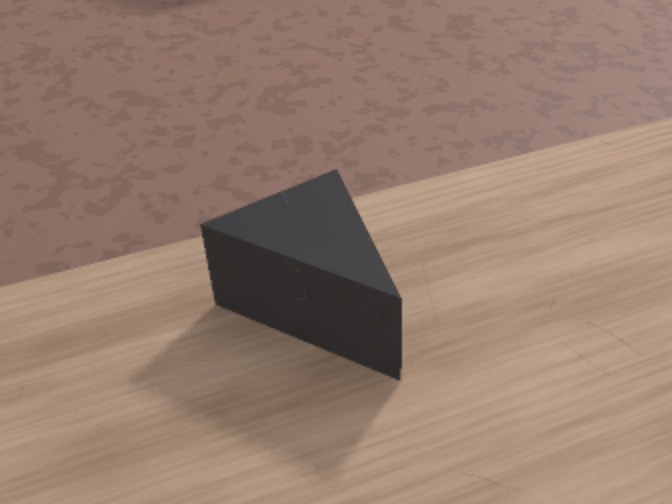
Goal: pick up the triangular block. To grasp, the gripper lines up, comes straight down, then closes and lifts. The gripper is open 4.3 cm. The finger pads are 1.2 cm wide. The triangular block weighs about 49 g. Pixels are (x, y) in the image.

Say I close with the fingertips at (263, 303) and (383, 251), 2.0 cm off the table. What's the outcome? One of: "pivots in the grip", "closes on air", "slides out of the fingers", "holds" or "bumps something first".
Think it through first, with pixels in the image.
Way in: clear.
The fingers overlap it by 1.2 cm from their tips.
Width at the pads: 3.0 cm
Once gripped, the pads press on it about 20° from head-on.
Weight: about 49 g
Center of mass: (313, 268), 1.0 cm horizontally from the middle of where it's gripped
The pads can hold that.
Answer: holds
